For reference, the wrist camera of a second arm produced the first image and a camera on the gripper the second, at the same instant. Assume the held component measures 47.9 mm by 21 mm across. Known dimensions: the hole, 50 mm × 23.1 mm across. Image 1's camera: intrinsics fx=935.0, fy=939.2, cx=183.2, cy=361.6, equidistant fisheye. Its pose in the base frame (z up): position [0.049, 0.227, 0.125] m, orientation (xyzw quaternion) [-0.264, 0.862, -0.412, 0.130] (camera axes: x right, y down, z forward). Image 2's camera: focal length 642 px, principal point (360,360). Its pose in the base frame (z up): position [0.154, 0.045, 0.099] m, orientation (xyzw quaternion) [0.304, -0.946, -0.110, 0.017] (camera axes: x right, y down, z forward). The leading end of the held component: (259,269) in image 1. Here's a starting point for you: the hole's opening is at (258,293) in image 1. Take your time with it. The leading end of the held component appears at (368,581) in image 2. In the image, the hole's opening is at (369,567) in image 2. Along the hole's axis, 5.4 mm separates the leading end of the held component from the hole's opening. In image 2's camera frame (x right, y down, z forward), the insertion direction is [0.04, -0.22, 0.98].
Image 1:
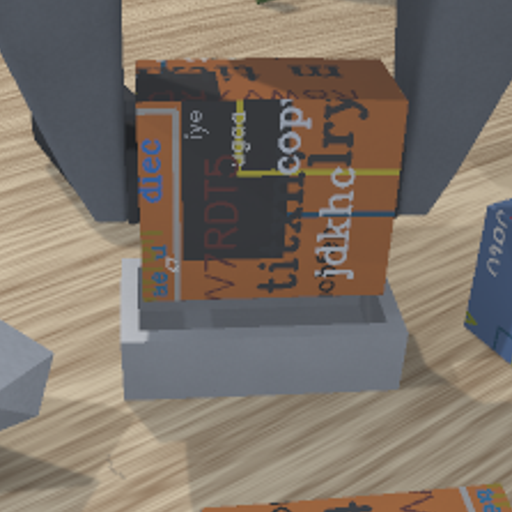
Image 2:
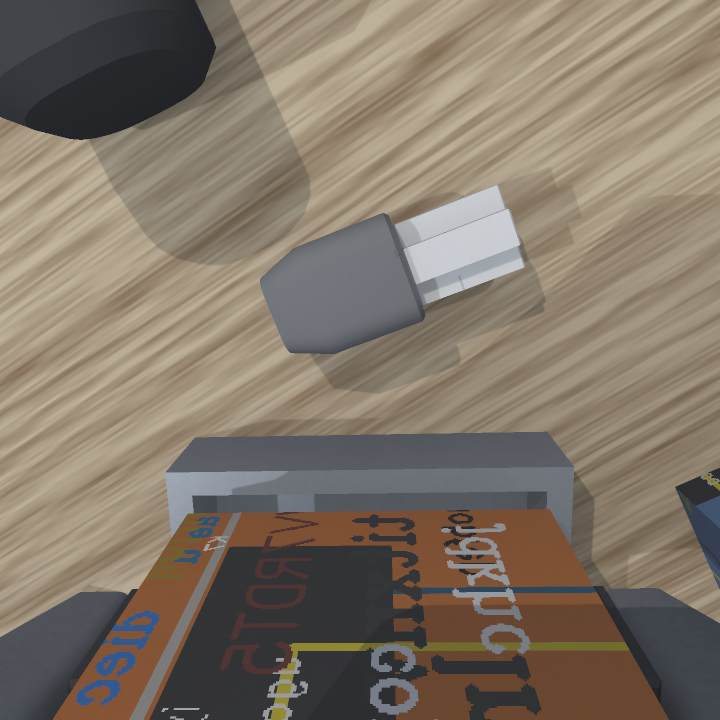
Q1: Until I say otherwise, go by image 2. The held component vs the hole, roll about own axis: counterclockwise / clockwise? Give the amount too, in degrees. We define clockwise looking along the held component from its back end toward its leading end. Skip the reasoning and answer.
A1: 0.0 deg
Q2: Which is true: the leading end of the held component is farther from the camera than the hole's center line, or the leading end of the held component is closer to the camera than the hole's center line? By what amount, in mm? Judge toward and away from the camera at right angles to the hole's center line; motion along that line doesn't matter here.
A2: 1 mm closer
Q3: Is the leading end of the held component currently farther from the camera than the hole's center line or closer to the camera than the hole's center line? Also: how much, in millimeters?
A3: 1 mm closer
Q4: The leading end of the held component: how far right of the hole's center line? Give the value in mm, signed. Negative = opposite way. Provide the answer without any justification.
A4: 0
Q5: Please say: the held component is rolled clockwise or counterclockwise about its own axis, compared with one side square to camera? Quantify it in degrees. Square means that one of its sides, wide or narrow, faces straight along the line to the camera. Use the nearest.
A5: 3.5 deg counterclockwise
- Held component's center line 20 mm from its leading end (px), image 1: (262,182)
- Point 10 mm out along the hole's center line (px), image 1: (260,252)
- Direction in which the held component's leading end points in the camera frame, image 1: [0.01, 0.78, 0.63]
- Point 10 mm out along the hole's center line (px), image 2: (368,608)
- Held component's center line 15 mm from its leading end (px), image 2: (365,655)
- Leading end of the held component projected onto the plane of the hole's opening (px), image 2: (369,561)
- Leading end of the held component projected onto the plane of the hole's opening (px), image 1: (258,290)
